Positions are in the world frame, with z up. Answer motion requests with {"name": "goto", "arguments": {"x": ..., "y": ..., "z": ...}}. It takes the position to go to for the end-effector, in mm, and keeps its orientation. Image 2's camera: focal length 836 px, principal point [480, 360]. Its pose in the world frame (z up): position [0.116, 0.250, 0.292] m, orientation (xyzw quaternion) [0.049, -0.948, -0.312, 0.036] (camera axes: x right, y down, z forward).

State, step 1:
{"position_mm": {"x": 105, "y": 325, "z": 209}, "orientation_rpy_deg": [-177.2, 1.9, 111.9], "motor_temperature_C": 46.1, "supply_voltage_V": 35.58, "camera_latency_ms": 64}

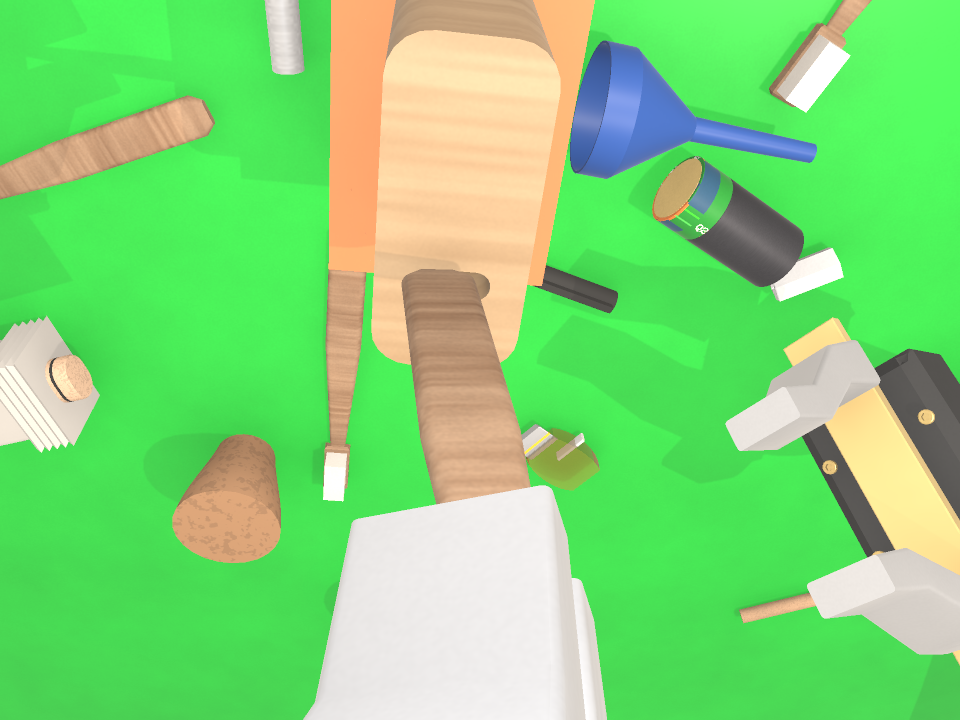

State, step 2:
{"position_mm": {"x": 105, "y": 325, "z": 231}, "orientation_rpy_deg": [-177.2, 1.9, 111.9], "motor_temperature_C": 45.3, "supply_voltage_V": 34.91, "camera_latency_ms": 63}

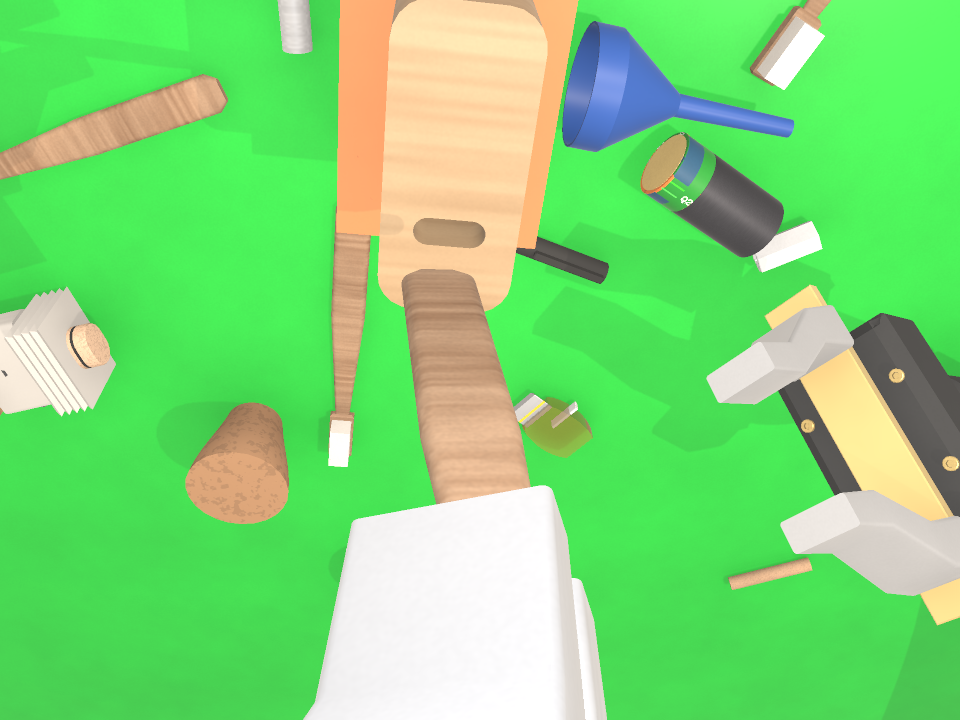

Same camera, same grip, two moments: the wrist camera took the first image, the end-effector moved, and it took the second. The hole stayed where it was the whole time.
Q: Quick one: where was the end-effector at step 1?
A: {"x": 105, "y": 325, "z": 209}
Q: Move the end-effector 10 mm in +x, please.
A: {"name": "goto", "arguments": {"x": 115, "y": 325, "z": 231}}
